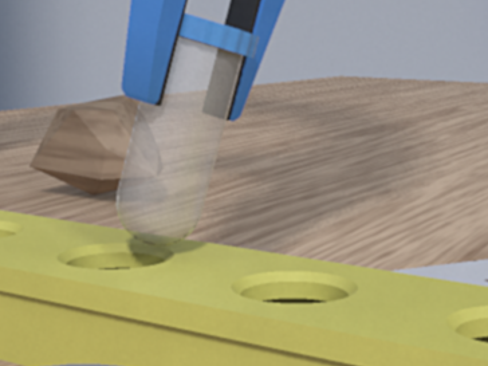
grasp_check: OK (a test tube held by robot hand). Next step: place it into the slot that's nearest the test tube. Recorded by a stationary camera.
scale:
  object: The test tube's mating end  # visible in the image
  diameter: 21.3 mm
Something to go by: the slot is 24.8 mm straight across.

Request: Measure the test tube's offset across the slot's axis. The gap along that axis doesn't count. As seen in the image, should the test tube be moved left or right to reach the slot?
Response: Left
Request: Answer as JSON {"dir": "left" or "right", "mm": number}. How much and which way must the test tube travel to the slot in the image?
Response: {"dir": "left", "mm": 8}
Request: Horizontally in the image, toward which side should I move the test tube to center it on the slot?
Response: The left.
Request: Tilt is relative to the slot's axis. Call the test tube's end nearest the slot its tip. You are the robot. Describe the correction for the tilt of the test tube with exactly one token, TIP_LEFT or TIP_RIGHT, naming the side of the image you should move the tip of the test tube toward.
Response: TIP_RIGHT
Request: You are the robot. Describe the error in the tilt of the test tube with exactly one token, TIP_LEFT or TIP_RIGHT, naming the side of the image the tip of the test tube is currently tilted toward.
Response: TIP_LEFT
